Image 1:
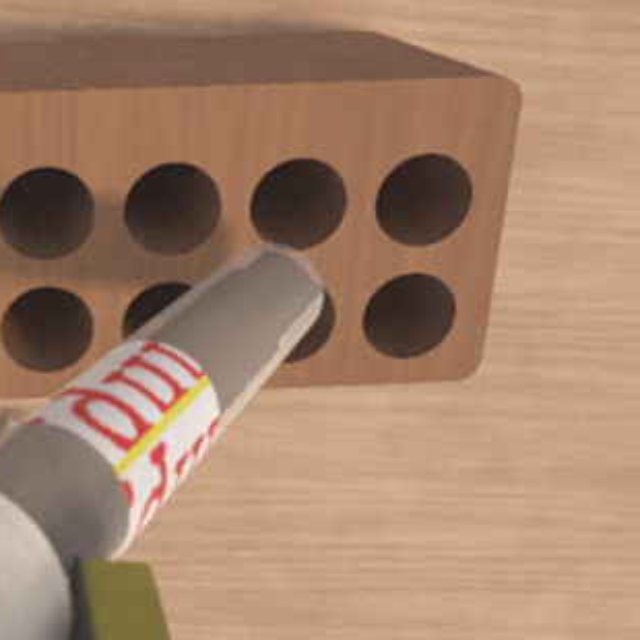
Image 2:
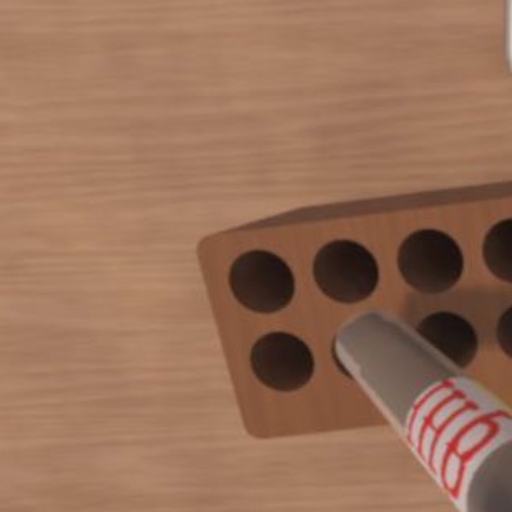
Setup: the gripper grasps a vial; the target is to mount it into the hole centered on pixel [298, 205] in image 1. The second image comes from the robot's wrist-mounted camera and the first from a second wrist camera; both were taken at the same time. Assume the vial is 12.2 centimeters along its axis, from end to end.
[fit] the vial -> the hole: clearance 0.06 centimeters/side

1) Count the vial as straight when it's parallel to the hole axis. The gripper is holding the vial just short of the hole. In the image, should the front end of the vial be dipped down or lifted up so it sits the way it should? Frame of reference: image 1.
up
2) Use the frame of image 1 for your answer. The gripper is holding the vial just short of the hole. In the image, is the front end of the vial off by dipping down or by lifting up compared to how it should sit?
down
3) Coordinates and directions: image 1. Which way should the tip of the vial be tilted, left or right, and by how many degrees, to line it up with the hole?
Left, 32 degrees
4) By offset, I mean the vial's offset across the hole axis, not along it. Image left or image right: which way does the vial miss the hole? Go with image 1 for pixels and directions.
Image left
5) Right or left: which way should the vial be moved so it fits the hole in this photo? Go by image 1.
right
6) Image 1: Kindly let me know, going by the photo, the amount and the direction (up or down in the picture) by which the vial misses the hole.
Down, 10.0 mm
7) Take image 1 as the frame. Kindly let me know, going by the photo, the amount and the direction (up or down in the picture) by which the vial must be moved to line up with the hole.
Up, 10.0 mm
